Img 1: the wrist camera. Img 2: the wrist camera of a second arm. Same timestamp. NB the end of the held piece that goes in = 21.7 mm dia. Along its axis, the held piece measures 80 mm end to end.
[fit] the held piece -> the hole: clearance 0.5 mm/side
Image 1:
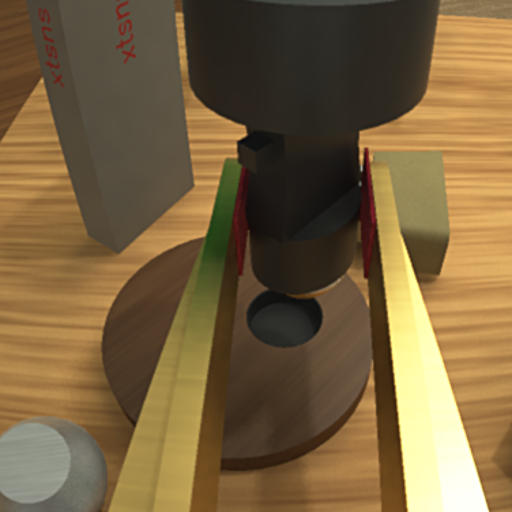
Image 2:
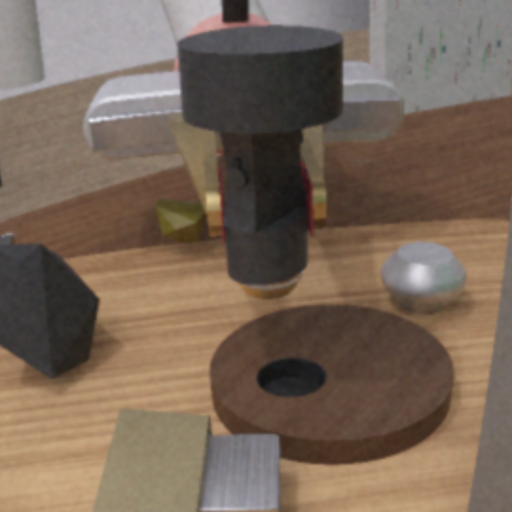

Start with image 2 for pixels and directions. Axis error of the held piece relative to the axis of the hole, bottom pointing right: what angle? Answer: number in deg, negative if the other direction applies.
-0.3
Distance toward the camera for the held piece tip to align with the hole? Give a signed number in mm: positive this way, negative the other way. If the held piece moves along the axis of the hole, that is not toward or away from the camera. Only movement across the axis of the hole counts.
7.9
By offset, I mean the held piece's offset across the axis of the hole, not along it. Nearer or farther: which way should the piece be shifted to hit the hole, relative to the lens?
Nearer
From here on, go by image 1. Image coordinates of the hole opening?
[284, 315]
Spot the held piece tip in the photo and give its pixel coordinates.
[303, 273]
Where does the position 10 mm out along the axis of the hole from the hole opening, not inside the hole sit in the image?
[284, 295]
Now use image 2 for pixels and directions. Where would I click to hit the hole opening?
[291, 376]
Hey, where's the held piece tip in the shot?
[268, 287]
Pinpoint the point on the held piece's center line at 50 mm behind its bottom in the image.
[263, 137]
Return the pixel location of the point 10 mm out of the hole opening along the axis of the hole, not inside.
[290, 351]
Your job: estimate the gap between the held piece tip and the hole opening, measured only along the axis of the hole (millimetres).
29.7 mm
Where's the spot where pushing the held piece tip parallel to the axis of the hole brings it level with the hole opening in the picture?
[272, 364]
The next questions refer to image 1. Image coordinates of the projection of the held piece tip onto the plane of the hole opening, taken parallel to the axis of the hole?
[302, 338]
